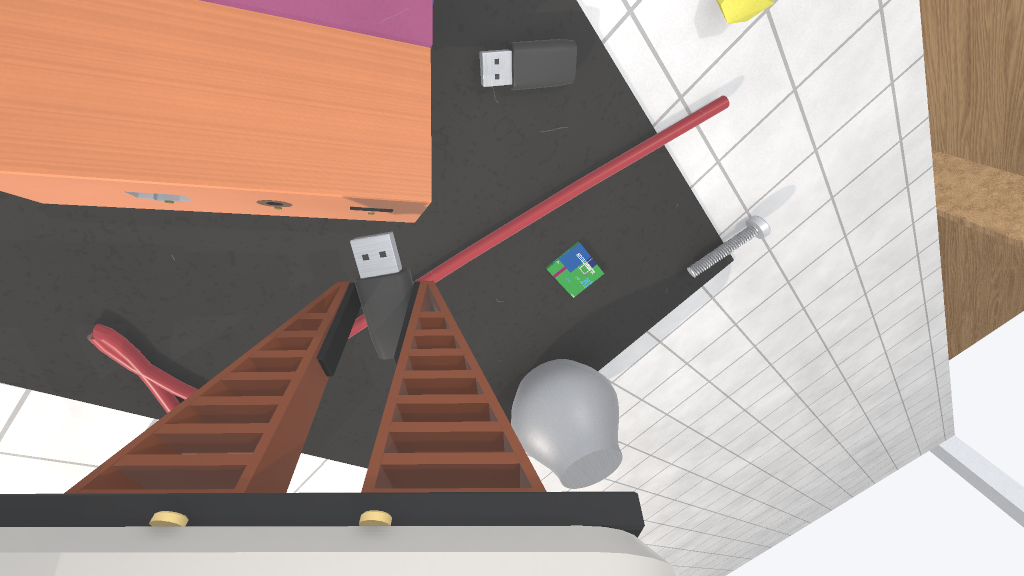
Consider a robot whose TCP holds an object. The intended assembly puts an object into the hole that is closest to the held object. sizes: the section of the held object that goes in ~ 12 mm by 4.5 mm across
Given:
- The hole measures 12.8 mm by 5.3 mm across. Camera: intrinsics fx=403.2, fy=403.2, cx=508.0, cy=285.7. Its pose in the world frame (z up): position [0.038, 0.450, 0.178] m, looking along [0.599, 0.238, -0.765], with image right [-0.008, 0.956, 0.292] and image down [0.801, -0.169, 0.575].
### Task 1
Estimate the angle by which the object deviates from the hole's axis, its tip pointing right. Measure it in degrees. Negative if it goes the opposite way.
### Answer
-15

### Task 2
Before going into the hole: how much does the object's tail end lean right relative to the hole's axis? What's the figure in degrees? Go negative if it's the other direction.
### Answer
15

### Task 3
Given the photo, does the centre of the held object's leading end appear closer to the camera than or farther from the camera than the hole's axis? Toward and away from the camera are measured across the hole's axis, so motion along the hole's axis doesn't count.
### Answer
closer

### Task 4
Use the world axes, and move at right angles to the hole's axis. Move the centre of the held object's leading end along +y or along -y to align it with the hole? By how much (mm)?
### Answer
-y, 0.3 mm

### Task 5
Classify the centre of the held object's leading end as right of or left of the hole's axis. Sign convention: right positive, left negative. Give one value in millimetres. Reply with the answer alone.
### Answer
-0.1

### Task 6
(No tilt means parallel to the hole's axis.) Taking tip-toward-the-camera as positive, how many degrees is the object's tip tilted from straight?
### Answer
15 degrees

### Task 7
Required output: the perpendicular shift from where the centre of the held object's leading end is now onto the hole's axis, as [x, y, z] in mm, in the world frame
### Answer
[3.3, -0.3, -4.5]

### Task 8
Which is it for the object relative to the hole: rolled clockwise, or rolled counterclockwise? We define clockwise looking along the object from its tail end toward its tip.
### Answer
counterclockwise

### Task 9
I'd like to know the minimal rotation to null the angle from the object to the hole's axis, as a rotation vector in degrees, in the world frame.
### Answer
[6, -15, -12]

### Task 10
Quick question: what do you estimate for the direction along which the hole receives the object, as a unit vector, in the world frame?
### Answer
[-0.79, 0.16, -0.59]

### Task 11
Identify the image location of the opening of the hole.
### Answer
(371, 209)

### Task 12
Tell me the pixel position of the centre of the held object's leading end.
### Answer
(371, 235)

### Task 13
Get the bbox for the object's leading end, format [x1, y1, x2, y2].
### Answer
[349, 231, 392, 240]

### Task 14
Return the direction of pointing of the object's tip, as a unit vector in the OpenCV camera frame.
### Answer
[-0.17, -0.94, -0.29]

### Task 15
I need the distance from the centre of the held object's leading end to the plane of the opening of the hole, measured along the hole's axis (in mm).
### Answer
9.0 mm

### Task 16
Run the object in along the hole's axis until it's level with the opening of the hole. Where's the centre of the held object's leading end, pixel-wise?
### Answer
(371, 205)
